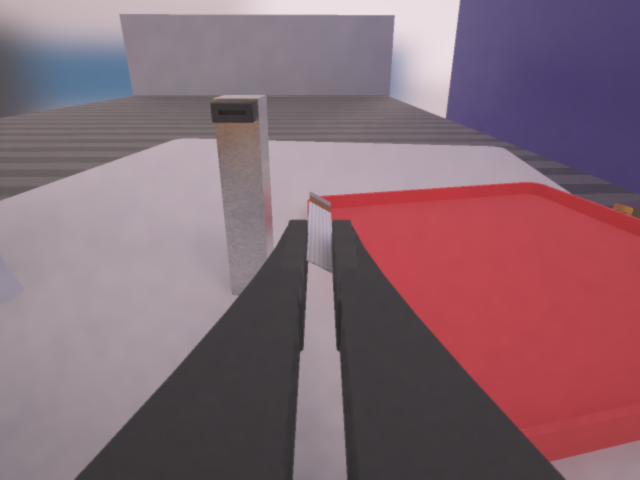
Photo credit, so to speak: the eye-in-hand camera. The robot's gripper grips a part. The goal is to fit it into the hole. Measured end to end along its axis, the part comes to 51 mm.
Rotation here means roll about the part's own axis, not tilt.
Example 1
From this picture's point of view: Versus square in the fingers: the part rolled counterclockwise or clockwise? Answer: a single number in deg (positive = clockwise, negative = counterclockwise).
30
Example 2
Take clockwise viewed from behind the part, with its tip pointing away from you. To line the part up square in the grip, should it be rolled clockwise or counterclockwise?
counterclockwise
